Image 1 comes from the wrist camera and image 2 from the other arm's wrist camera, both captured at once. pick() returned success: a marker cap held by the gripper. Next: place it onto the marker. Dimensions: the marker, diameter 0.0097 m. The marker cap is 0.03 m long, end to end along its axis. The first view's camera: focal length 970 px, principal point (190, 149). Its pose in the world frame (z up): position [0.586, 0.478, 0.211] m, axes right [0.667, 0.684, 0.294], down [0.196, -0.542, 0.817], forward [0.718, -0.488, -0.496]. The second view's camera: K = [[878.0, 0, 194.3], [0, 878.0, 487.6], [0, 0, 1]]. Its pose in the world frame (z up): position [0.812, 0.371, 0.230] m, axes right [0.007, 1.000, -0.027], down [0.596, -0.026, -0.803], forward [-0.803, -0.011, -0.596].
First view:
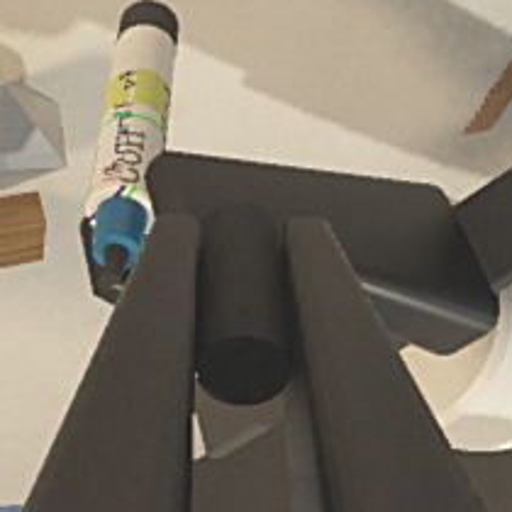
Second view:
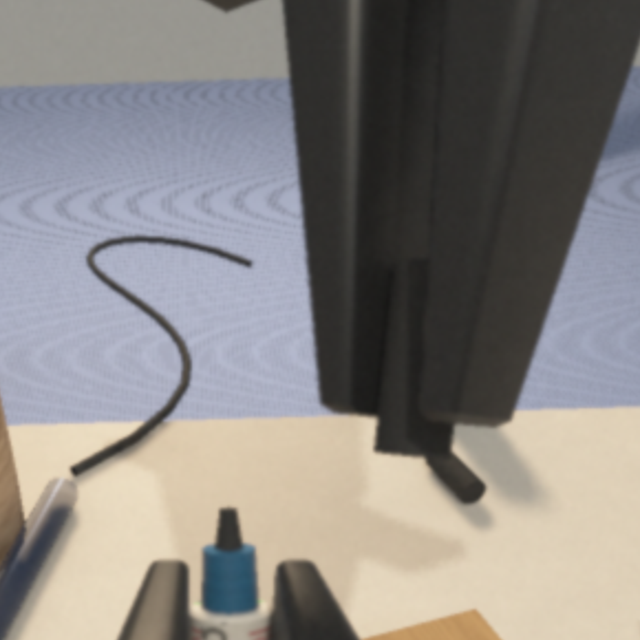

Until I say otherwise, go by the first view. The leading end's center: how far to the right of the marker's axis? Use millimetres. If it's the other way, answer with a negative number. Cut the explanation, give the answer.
+19.6
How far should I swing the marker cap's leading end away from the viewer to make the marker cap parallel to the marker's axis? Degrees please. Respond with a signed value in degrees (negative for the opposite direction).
-8
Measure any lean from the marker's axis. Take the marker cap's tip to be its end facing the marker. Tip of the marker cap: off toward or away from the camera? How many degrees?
Away, 8°
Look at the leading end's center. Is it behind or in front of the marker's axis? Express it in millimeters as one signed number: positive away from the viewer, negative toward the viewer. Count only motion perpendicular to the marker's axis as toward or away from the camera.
-21.4
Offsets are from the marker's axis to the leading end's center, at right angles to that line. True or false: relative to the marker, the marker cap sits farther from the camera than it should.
False
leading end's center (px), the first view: (238, 232)
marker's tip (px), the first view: (112, 280)
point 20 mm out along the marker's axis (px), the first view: (98, 374)
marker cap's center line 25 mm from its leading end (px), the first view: (242, 346)
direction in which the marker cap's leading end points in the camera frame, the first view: [0.02, -0.52, 0.86]
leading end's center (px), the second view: (411, 456)
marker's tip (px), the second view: (228, 508)
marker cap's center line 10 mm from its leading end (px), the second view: (418, 393)
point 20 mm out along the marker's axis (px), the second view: (225, 383)
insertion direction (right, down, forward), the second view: [0.03, 0.99, 0.16]
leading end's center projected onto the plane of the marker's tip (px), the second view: (410, 505)
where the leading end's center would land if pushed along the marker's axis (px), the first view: (238, 197)
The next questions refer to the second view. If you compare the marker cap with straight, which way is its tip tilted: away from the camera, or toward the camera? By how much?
Toward the camera, 6 degrees
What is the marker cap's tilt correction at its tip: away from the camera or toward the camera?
The tip needs 6° away from the camera.
